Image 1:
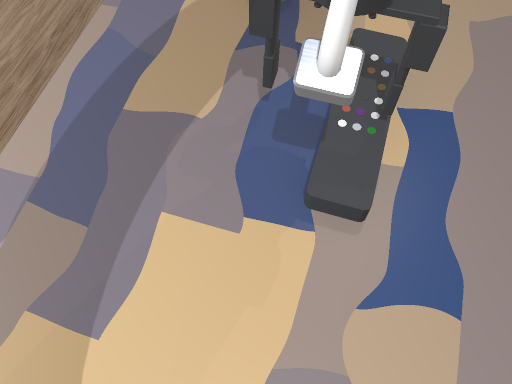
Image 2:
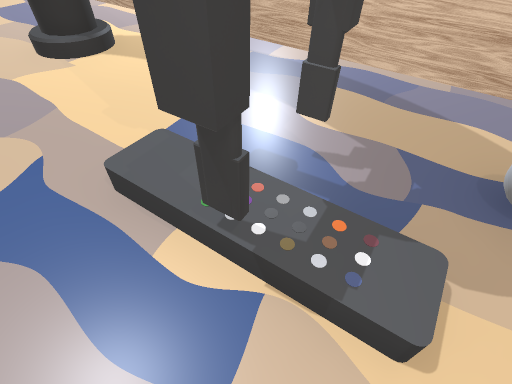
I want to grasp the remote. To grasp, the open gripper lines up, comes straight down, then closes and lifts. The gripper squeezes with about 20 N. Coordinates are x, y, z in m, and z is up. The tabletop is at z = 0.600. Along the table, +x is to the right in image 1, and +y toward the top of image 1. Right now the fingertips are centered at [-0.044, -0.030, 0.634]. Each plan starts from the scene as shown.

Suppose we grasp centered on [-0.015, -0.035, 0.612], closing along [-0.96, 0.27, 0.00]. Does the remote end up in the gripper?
Yes.

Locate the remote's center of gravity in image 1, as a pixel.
[359, 115]

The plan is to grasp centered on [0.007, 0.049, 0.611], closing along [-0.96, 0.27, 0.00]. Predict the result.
It's held firmly, and lifts cleanly.

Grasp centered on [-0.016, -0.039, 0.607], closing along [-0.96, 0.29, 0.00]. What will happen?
It's held firmly, and lifts cleanly.

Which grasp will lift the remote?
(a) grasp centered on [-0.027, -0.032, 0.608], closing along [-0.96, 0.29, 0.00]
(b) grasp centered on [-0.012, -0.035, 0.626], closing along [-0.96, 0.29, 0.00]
(a)

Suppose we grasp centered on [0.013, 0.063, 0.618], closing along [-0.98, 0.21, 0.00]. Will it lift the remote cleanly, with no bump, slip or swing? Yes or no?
No

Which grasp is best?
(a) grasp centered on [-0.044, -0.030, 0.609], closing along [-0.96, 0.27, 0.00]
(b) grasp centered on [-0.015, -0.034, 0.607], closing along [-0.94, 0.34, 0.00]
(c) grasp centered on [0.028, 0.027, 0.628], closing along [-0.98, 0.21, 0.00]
(b)

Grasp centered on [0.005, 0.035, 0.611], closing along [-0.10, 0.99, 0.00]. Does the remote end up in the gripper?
No
